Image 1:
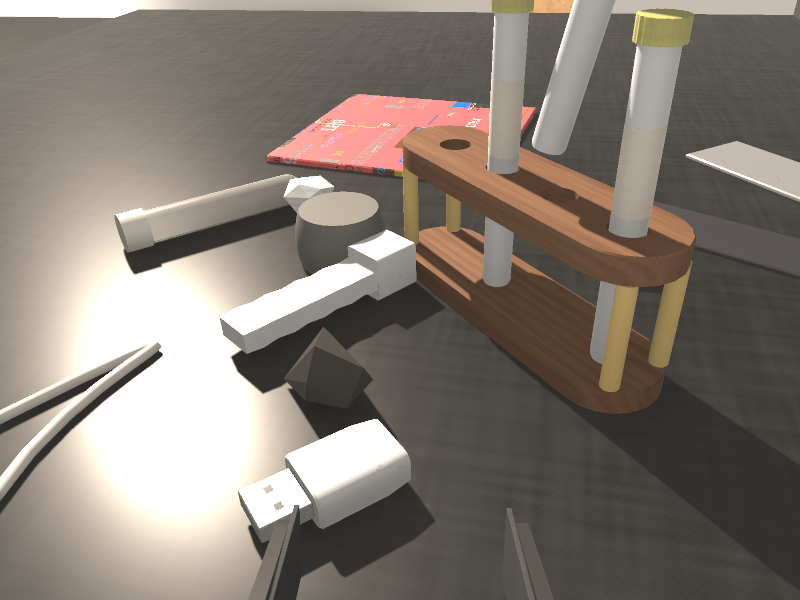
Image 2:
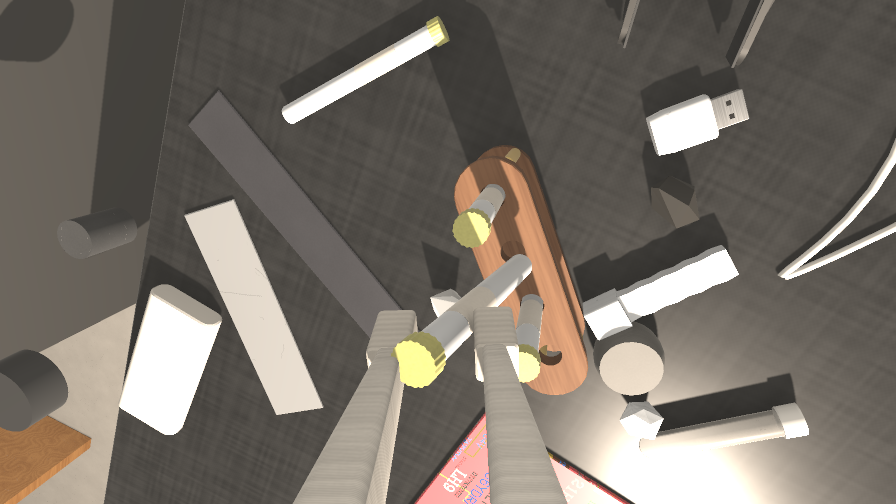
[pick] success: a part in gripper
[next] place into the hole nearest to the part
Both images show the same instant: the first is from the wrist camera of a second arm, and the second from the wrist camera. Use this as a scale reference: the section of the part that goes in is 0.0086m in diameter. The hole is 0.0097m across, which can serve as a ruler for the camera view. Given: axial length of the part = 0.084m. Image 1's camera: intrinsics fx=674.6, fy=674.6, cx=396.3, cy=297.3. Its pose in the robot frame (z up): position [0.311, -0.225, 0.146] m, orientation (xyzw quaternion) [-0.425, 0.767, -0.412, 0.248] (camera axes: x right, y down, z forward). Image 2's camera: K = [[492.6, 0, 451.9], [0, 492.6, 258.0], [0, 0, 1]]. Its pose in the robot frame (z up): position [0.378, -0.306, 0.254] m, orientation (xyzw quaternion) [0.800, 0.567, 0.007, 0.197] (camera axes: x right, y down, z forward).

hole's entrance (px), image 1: [559, 194]
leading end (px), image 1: [547, 148]
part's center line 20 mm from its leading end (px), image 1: [573, 67]
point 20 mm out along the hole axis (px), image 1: [567, 118]
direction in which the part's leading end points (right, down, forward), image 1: [-0.17, 0.81, 0.56]
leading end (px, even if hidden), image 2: [521, 265]
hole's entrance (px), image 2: [512, 252]
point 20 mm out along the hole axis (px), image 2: [507, 270]
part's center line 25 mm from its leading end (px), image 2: [499, 284]
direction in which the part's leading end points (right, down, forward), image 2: [0.39, -0.23, 0.89]
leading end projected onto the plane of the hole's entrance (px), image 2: [523, 254]
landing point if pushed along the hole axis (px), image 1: [543, 196]

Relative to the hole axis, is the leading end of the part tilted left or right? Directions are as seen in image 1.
left

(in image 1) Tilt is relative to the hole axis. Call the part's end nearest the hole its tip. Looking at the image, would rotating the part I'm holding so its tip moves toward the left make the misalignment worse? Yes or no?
Yes

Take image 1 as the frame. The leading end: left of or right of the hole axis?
left
